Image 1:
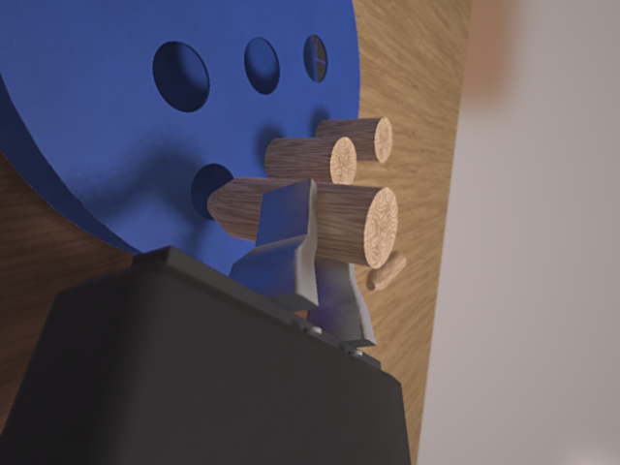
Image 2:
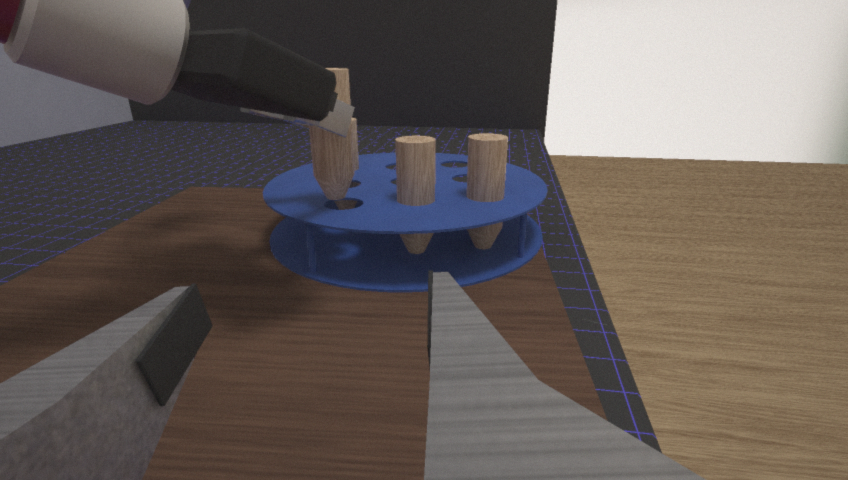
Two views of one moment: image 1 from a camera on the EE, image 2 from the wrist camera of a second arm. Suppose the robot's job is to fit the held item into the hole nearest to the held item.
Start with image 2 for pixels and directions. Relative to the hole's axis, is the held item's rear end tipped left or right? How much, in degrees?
0°
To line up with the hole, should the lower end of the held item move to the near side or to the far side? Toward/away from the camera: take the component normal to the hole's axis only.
Far side
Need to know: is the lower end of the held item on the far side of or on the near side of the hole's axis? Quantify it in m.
Near side, 0.004 m
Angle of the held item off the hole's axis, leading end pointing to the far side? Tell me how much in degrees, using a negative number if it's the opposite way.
0
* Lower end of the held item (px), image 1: (217, 204)
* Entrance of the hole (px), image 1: (215, 192)
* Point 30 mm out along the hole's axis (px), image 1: (259, 197)
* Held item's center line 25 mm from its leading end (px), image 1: (255, 209)
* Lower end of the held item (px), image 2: (336, 197)
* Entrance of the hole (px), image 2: (343, 203)
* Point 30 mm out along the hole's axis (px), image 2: (340, 162)
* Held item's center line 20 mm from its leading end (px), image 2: (333, 169)
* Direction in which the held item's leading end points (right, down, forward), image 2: [0.00, 0.92, 0.38]
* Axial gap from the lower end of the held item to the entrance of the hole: 0.006 m
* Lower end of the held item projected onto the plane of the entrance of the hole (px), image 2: (336, 205)
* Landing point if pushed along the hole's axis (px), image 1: (209, 202)
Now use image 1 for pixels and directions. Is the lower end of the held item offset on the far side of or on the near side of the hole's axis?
Near side
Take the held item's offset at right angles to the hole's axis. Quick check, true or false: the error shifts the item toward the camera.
True
